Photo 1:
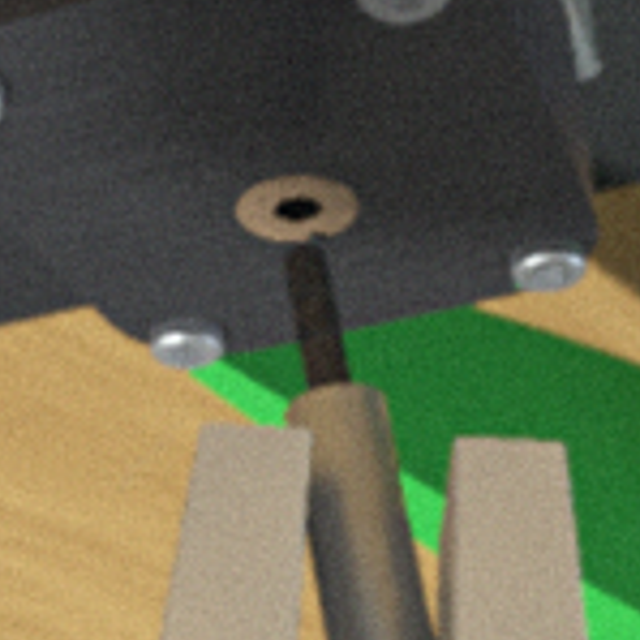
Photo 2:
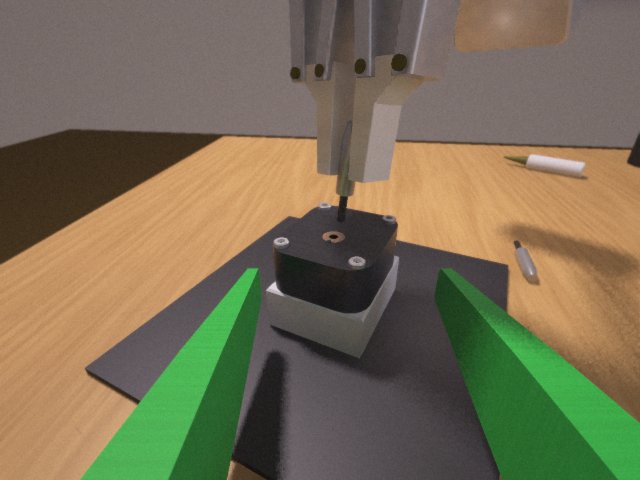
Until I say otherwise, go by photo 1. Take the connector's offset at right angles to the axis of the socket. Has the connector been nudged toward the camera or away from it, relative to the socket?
Toward it
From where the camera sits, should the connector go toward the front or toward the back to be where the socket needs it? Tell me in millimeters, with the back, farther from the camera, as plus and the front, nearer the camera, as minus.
+4.0 mm
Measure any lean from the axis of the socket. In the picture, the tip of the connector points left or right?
left
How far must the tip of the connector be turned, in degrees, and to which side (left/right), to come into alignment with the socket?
7 degrees, right
